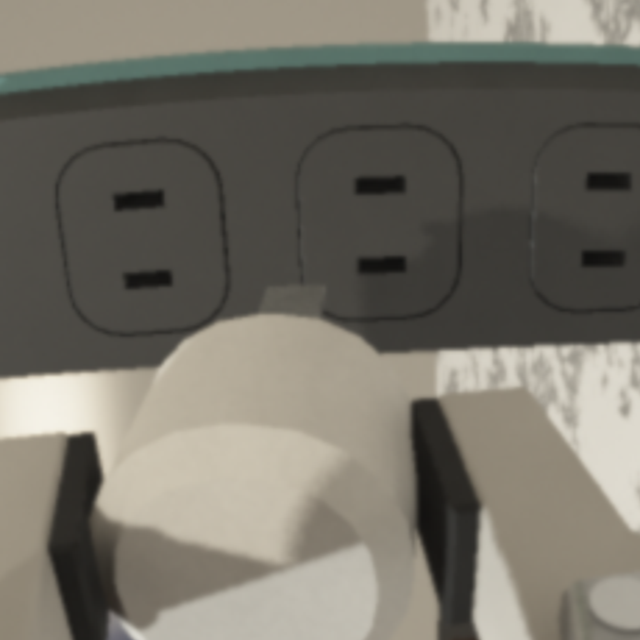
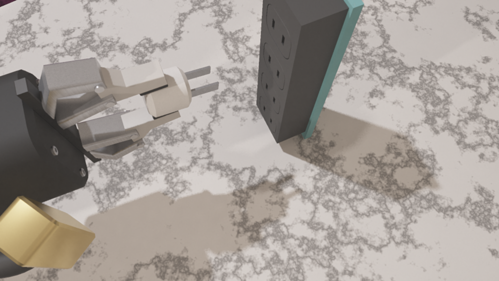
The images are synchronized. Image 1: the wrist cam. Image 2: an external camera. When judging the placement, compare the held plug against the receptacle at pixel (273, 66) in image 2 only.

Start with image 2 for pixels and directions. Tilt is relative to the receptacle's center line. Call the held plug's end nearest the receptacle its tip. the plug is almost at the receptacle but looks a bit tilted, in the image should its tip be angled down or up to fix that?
its tip should be angled up.
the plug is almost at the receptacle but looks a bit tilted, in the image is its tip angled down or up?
its tip is angled down.
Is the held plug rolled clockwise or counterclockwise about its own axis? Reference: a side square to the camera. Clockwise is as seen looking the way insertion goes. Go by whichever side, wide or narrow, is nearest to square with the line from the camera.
counterclockwise
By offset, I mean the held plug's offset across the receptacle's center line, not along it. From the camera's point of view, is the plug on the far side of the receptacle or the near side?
The near side
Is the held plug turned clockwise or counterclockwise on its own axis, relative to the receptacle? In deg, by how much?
counterclockwise, 1°
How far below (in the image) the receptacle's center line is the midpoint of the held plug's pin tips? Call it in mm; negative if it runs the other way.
-7.2
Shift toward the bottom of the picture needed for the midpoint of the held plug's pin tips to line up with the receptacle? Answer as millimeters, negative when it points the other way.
7.2
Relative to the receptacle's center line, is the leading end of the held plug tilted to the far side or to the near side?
far side
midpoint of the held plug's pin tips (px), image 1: (300, 343)
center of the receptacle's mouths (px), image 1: (381, 225)
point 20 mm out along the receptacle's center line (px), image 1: (401, 271)
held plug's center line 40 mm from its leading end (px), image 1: (251, 557)
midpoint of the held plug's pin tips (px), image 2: (214, 77)
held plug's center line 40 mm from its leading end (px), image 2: (151, 95)
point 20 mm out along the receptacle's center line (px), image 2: (246, 77)
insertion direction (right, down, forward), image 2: [0.91, -0.38, 0.18]
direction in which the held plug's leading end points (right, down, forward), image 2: [0.89, -0.32, 0.31]
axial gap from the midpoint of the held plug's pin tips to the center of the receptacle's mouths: 42.0 mm
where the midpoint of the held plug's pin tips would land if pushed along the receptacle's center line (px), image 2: (275, 53)
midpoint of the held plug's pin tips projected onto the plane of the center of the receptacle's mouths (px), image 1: (284, 229)
